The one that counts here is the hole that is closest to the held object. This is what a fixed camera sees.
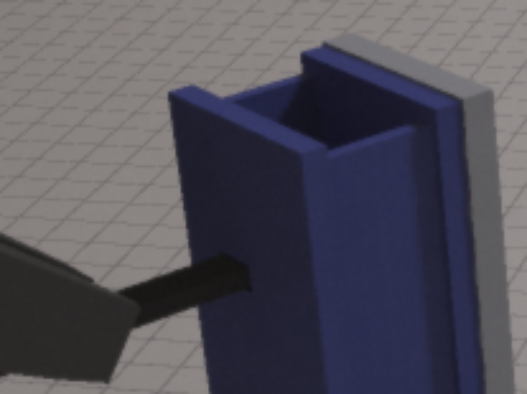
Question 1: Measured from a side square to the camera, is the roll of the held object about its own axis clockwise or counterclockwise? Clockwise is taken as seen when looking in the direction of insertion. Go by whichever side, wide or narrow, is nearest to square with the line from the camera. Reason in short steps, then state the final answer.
Across its tip, its midline runs from [234, 260] to [237, 280]
Square to the camera, that would run from [232, 260] to [240, 280]
So it's rolled about 27° clockwise
So: clockwise
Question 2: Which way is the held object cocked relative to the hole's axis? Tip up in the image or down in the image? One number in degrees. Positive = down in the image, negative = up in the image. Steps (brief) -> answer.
Tip at [236, 270]
10 mm back along its center line: [190, 286]
If it were straight, that would be at [190, 286]
The difference has a component of 0.0 px down in the image
At about 5.37 px/mm, that's 0.0 / 5.37 = 0.0 mm
Its back end leans asin(0.0 / 10) = 0° that way
So: 0
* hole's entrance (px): [235, 271]
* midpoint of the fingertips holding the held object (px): [92, 323]
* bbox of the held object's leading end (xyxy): [222, 253, 250, 287]
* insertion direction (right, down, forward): [0.72, -0.34, 0.60]
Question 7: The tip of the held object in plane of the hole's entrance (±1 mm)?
yes
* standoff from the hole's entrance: 0.2 mm
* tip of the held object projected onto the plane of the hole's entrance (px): [236, 270]
